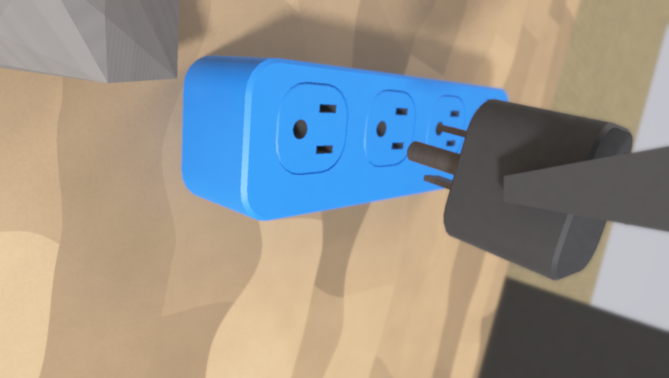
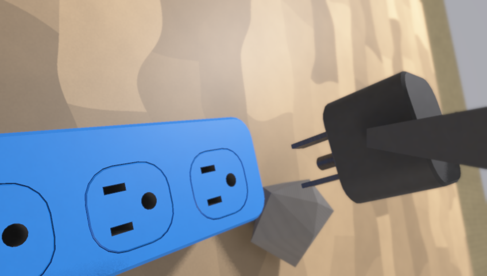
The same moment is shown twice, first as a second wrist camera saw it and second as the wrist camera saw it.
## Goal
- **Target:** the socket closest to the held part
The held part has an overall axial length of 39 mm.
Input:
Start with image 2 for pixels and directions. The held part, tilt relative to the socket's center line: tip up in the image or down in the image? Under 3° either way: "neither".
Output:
down
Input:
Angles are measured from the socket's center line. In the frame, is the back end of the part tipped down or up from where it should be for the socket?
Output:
up
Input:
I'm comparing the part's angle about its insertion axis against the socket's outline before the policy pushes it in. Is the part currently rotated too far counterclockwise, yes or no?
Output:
No.
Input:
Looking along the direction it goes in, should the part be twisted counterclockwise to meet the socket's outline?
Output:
Yes.
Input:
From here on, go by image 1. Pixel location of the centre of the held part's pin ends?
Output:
(425, 151)
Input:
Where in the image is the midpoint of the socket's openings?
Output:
(314, 129)
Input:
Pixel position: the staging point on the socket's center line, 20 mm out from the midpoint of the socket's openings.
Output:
(365, 138)
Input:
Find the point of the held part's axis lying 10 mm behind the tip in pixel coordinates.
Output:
(461, 163)
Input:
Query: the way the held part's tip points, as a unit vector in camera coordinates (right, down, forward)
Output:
[-0.70, -0.30, 0.65]
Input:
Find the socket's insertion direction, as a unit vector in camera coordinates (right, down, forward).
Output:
[-0.73, -0.21, 0.66]
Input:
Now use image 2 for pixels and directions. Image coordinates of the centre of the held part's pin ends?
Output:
(310, 165)
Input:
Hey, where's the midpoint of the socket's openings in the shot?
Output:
(220, 182)
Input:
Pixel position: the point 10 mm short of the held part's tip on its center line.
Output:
(336, 156)
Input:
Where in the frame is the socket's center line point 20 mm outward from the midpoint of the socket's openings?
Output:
(256, 176)
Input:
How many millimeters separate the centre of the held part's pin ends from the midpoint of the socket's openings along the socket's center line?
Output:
41.6 mm
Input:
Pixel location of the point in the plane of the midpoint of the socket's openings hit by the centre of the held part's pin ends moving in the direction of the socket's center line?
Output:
(226, 180)
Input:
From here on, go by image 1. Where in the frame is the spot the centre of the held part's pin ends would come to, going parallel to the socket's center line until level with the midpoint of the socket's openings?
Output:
(306, 130)
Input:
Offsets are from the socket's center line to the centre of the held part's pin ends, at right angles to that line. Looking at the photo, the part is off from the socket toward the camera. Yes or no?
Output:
Yes
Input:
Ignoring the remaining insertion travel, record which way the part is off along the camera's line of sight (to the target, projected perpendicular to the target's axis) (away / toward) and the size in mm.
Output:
Toward, 3.2 mm
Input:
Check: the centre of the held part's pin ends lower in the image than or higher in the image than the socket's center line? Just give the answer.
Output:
lower
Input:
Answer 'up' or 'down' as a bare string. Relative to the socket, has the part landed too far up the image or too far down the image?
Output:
down
